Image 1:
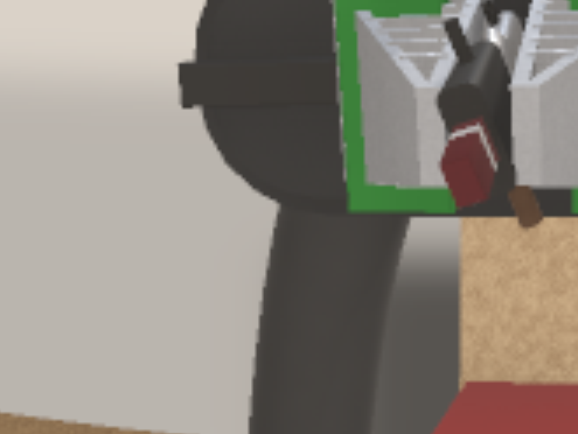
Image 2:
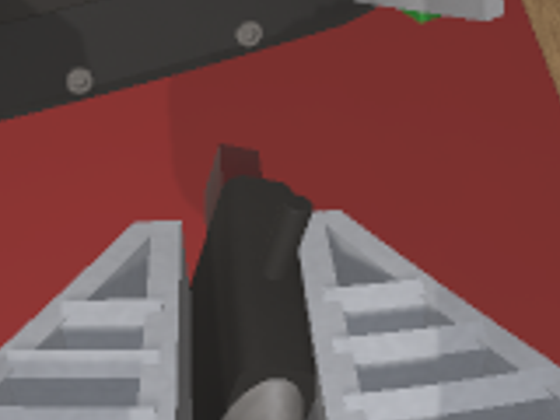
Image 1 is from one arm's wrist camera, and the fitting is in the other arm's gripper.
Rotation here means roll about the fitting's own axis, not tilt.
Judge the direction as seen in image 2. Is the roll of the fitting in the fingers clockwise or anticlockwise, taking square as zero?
clockwise

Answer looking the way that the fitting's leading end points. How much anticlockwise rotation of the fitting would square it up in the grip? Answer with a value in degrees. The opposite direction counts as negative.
17.6

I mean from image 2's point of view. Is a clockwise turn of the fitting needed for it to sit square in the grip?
no

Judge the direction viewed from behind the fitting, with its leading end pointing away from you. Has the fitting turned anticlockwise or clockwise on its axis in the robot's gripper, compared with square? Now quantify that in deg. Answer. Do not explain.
17.6° clockwise

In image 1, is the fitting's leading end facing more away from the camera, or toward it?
toward
